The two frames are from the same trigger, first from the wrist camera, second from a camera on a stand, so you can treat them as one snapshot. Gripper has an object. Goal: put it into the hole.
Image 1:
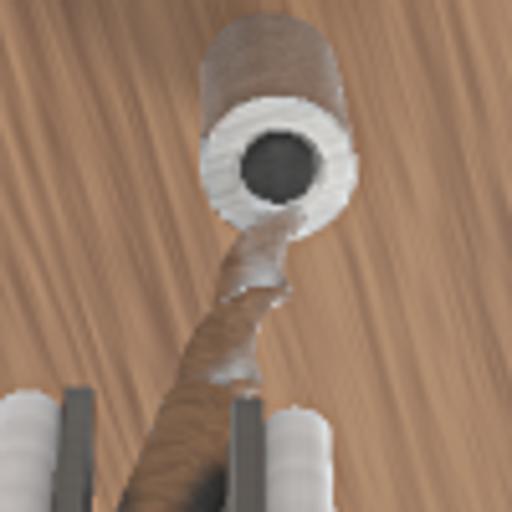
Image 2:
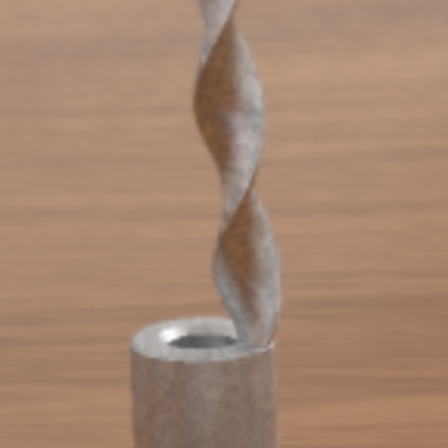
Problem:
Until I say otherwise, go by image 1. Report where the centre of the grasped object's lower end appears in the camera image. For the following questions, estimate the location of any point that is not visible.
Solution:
(276, 228)

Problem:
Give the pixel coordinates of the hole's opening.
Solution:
(278, 171)

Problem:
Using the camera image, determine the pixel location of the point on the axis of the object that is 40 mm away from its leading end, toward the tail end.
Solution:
(193, 448)

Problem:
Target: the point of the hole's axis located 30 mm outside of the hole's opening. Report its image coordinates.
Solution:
(293, 327)

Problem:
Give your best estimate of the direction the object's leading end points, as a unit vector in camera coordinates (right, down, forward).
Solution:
[0.24, -0.22, 0.94]

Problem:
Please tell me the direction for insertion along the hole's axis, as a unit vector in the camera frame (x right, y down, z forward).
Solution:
[0.07, -0.25, 0.97]

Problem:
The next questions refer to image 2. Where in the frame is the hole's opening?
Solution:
(202, 336)

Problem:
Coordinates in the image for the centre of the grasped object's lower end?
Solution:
(254, 334)

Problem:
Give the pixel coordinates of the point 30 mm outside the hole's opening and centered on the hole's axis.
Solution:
(192, 26)

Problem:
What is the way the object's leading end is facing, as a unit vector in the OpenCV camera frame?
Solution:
[0.12, 0.93, 0.34]

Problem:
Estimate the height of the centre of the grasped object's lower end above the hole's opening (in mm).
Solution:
1 mm

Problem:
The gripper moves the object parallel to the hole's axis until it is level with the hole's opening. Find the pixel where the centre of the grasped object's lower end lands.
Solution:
(254, 340)

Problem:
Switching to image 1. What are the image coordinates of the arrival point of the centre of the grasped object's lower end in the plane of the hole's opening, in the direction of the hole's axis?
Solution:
(275, 226)

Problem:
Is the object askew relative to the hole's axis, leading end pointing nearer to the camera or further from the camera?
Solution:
Further

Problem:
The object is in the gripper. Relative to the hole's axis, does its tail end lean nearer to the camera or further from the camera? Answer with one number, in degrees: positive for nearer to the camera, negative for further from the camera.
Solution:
+2

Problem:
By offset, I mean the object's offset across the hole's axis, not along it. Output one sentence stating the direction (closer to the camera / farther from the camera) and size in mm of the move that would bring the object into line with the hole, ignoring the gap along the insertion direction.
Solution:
Move it 5 mm closer to the camera.

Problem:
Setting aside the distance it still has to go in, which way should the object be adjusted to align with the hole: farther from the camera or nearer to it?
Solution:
Nearer

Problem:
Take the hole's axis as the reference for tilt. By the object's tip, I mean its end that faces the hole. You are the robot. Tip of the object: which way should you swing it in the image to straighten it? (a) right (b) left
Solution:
b

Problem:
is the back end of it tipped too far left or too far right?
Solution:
left

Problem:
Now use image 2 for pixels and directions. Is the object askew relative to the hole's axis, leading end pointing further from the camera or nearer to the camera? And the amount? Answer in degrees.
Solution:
Further, 9°
